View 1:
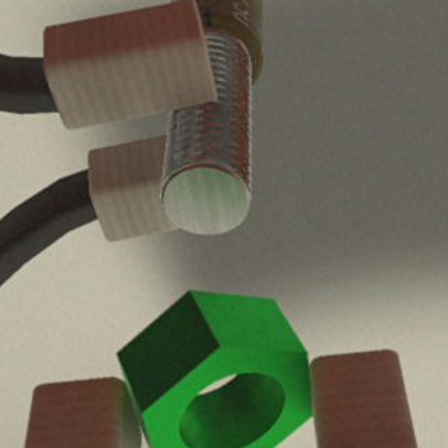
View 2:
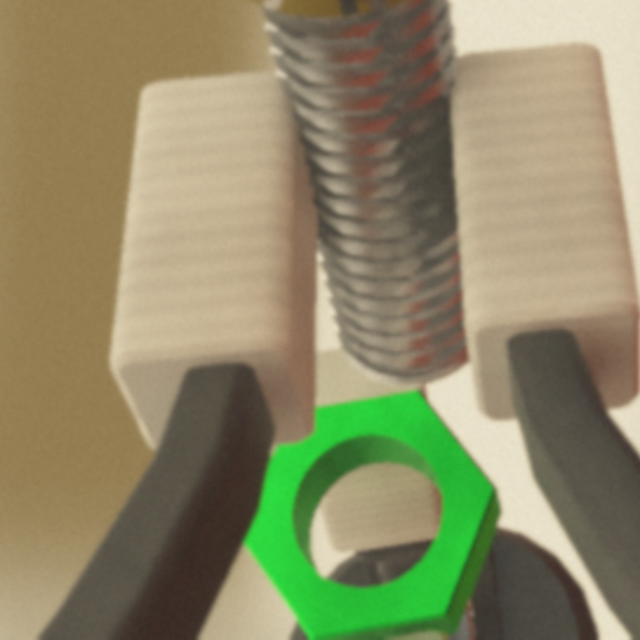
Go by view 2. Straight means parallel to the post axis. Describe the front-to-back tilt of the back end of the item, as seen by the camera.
Leaning away from the camera
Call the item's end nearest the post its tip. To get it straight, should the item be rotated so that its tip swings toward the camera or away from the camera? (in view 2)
Away from the camera
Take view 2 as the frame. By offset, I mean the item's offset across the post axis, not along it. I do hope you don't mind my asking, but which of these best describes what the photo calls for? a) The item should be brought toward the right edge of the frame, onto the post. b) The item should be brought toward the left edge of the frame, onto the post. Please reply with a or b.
a
